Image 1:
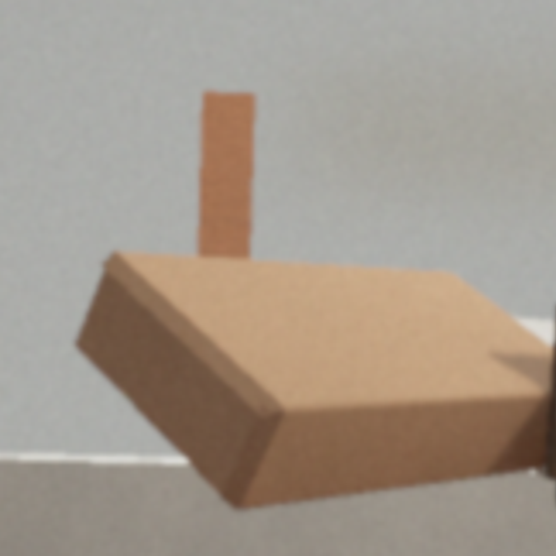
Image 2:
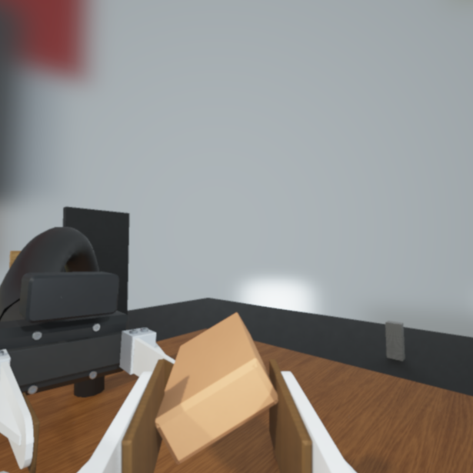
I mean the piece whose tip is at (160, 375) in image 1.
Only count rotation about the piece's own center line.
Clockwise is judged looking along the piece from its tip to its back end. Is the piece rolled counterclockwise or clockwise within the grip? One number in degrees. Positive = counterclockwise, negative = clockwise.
-30
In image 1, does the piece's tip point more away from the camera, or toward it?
Toward
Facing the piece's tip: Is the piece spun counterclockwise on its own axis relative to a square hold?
No
